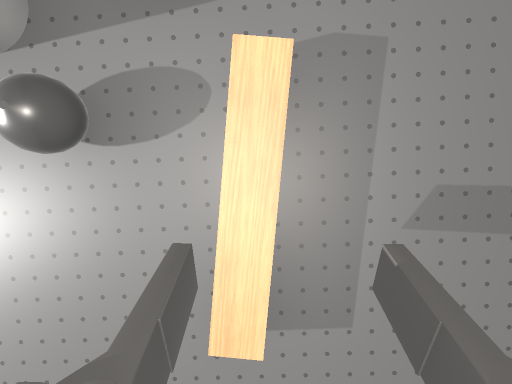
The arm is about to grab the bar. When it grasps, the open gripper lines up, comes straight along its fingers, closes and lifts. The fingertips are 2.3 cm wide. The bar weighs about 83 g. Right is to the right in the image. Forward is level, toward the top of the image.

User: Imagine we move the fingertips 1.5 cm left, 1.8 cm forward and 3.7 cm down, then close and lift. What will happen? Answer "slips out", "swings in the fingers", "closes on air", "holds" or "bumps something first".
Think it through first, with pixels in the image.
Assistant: Open fingertips: [184, 208] and [319, 208]
Their height above the table: 2.1 cm
Way in: clear.
The fingers overlap it by 1.0 cm from their tips.
Width at the pads: 3.2 cm
Once gripped, the pads press on it head-on.
Weight: about 83 g
Center of mass: [249, 202]
The pads can hold that.
Answer: holds

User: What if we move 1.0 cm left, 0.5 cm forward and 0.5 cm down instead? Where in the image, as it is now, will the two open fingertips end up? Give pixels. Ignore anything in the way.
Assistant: [175, 250] and [349, 251]

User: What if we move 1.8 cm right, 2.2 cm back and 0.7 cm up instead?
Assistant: [238, 328] and [431, 330]

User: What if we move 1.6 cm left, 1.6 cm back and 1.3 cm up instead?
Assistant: [143, 322] and [347, 324]
